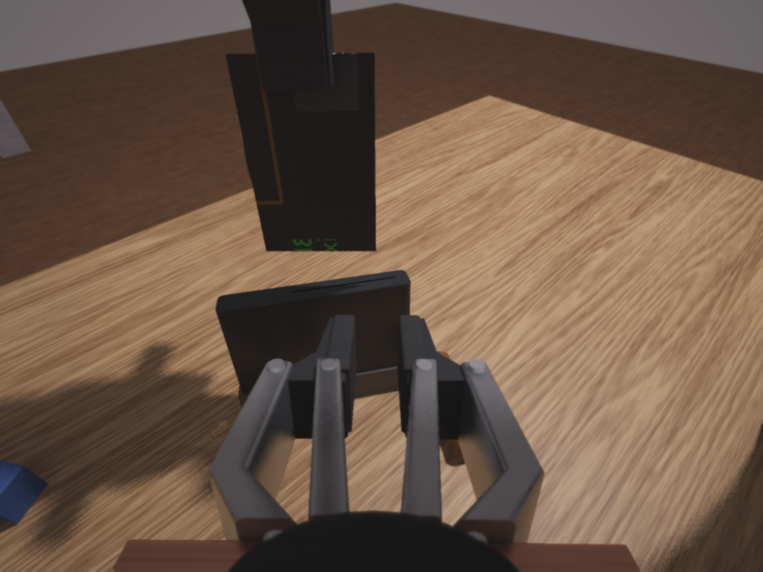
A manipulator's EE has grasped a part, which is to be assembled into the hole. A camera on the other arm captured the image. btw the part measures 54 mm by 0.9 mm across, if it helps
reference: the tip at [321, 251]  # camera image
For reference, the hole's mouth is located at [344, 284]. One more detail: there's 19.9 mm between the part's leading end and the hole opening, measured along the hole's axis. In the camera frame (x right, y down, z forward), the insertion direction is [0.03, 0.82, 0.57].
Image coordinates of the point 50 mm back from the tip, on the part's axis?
[310, 151]
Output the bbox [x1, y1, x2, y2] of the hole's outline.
[293, 276, 393, 292]
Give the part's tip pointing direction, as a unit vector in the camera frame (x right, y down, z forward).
[0.01, 0.79, 0.61]
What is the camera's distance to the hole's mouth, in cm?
21.1 cm
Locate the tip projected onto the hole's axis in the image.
[341, 251]
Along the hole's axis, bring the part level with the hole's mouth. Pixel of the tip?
[325, 284]
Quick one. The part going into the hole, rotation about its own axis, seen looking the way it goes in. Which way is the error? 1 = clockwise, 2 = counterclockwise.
1
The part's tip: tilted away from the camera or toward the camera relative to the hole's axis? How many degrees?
Away, 4 degrees
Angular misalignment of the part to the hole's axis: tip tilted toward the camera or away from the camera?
Away
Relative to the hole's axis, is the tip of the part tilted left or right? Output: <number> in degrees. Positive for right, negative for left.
-1
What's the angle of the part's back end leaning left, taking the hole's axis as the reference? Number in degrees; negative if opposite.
-1
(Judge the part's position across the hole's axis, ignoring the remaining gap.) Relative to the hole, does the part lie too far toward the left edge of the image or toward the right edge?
It lies too far toward the left edge.
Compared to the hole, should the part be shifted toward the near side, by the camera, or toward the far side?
Toward the near side, 2.0 mm.
